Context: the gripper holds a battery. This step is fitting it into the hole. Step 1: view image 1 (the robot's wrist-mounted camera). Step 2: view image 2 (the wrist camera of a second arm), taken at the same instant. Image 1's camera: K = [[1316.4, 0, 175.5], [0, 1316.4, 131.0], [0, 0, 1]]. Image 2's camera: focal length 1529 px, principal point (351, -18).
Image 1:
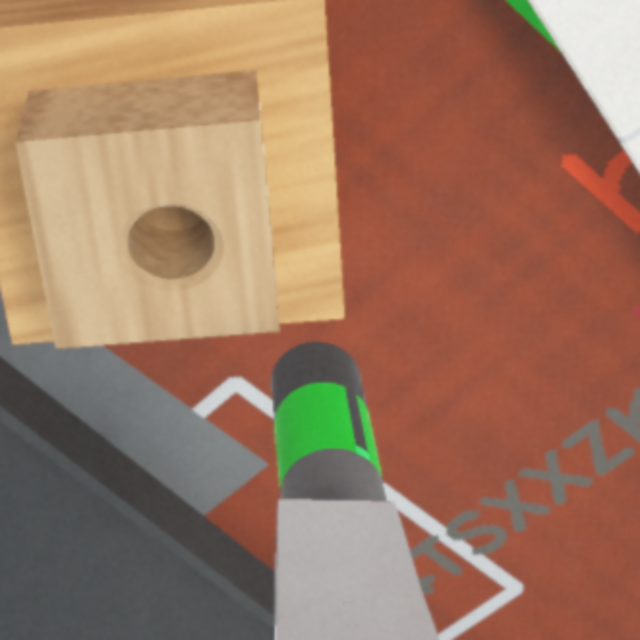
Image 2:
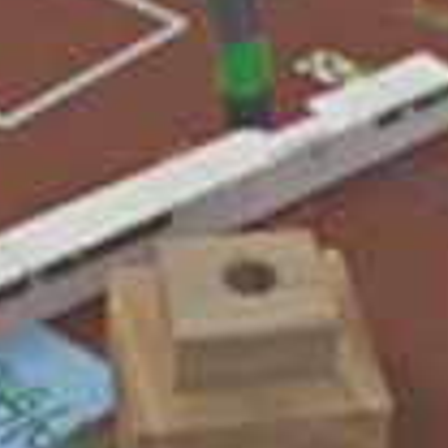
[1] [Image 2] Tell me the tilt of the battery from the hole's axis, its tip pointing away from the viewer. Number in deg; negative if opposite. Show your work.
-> If it were straight, the battery would be seen about 56° from end-on
It's seen about 56° from end-on
Its back end leans 56 - 56 = 0°
So: 0
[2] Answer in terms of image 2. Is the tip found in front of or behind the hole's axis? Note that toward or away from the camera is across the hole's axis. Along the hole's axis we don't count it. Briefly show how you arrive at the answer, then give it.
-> Image 2: tip at (250, 119), hole at (251, 274)
Image 1: tip at (315, 379), hole at (170, 247)
Let g be the gap along the axis, d the offset away from image 2's camera, and s the offset to the right in image 2
s ≈ -2.4 mm
In image 2 it looks 32.8 mm out along the axis: 0.77 g + 0.64 d = 32.8
In image 1 it looks 17.6 mm across the axis (right is positive): 1.0 d - 0.06 s = 17.6
Solving: g = 28.1 mm, d = 17.5 mm
So: Behind
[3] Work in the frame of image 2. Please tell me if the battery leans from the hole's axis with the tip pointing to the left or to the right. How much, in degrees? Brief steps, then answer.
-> Tip at (250, 119)
20 mm back along its center line: (240, 41)
If it were straight, that would be at (254, 40)
The difference has a component of 14.7 px to the left
At about 4.76 px/mm, that's 14.7 / 4.76 = 3.1 mm
Its back end leans asin(3.1 / 20) = 9° that way, so its tip points to the right
So: Right, 9 degrees
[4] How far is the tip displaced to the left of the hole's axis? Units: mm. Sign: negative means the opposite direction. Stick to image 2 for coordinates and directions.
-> 2.4
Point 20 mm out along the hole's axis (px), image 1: (167, 339)
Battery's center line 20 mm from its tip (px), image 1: (330, 480)
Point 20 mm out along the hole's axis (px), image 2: (256, 199)
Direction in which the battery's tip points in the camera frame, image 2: [0.07, 0.87, 0.49]
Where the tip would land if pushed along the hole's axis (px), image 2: (244, 223)
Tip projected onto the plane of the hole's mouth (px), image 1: (300, 245)
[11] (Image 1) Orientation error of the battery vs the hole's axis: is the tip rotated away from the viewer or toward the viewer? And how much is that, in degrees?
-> Away, 9 degrees
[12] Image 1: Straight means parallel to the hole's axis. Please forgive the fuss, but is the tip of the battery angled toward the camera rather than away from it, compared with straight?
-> No
